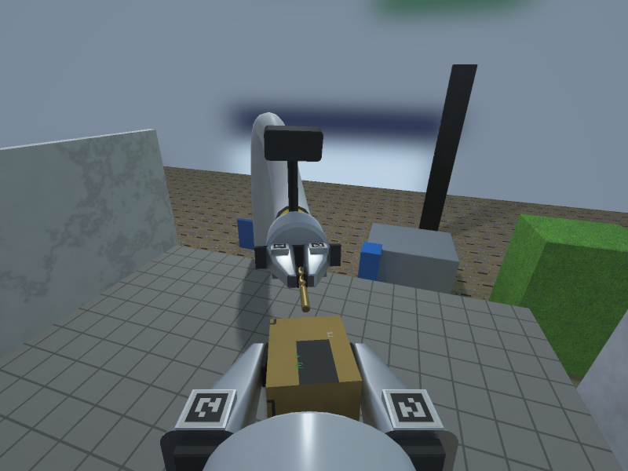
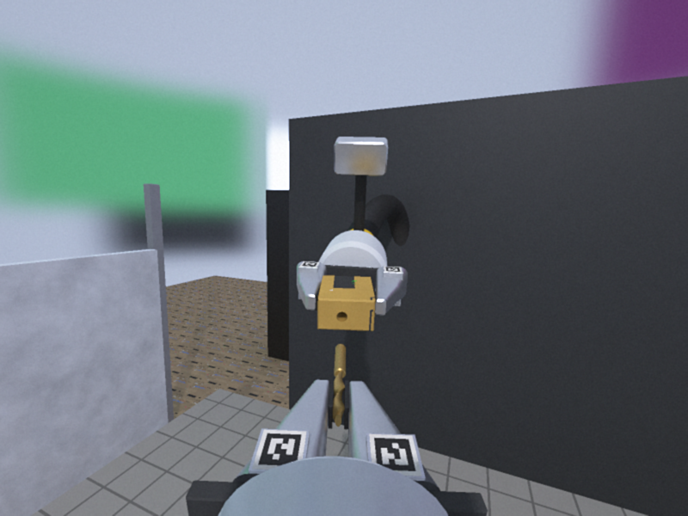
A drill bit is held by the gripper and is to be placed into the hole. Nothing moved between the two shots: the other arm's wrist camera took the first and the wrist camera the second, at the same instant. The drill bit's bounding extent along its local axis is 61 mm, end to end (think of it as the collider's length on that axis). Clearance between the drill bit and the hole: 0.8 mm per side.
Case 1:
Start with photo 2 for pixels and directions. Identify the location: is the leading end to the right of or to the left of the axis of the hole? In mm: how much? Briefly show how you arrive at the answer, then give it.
Leading end at (340, 348), hole at (342, 316)
Gap along the axis ≈ 34.3 mm
Pushed straight in, it lands at (341, 321)
Its miss has a component of 0.4 px left
Scale that way ≈ 1.41 px/mm
Offset = 0.4 / 1.41 = 0.3 mm
So: left, 0.3 mm

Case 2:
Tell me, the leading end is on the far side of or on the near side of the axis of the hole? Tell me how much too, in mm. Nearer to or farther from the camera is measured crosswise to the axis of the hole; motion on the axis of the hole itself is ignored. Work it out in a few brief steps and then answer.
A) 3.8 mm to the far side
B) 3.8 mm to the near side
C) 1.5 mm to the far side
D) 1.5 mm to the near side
Photo 2: leading end at (340, 348), hole at (342, 316)
Photo 1: leading end at (306, 309), hole at (310, 335)
Let g be the gap along the axis, d the offset away from photo 2's camera, and s the offset to the right in photo 2
s ≈ -0.3 mm
In photo 2 it looks 18.8 mm out along the axis: 0.45 g + 0.89 d = 18.8
In photo 1 it looks 17.5 mm out along the axis: 0.6 g - 0.79 d + 0.1 s = 17.5
Solving: g = 34.2 mm, d = 3.8 mm
So: A

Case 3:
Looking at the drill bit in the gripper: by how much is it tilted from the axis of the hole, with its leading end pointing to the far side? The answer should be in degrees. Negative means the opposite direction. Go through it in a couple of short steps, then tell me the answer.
If it were straight, the drill bit would be seen about 32° from end-on
It's seen about 29° from end-on
Its back end leans 32 - 29 = 3° to the near side, so its leading end points to the far side
So: 3

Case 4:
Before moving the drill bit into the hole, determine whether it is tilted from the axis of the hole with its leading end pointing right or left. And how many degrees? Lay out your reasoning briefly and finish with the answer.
Leading end at (340, 348)
50 mm back along its center line: (338, 402)
If it were straight, that would be at (338, 407)
The difference has a component of 0.1 px right
At about 2.18 px/mm, that's 0.1 / 2.18 = 0.0 mm
Its back end leans asin(0.0 / 50) = 0° that way
So: 0 degrees

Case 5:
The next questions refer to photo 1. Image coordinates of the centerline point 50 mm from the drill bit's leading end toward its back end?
(301, 275)

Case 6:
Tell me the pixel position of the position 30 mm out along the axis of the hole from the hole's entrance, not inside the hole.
(306, 307)

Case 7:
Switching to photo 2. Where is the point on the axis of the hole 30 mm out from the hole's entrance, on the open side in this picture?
(341, 338)

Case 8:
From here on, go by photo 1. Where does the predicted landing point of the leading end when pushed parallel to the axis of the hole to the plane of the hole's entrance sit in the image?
(310, 340)

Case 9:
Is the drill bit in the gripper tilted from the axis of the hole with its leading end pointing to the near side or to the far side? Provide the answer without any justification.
far side

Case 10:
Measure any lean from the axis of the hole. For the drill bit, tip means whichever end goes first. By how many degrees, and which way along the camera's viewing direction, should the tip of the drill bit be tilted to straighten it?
3° toward the camera
